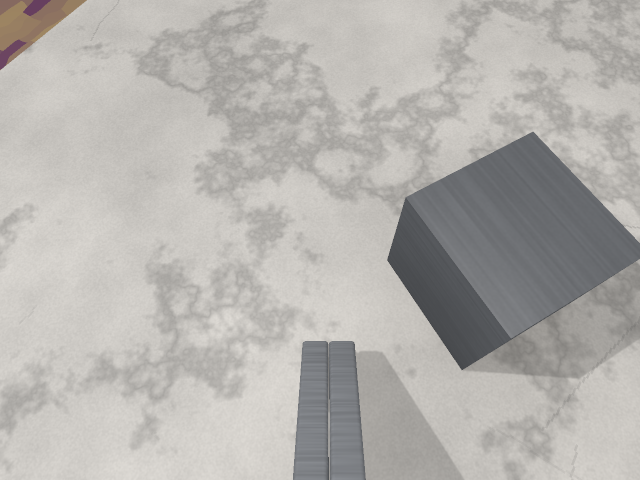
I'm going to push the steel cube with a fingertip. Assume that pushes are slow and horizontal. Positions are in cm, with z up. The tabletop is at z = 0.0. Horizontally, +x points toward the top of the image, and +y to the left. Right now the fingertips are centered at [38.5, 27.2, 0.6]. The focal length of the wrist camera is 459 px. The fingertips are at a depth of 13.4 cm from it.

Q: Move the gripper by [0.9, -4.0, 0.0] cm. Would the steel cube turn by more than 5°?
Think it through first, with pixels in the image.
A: The push goes from [328, 356] to [464, 326].
In the image, it goes mostly right.
The center of mass is at [495, 257]. Projected to the push's height, it's at [480, 275].
The push's line passes below the center of mass.
Pushing right, below the center of mass, turns it counterclockwise.
Answer: Yes.
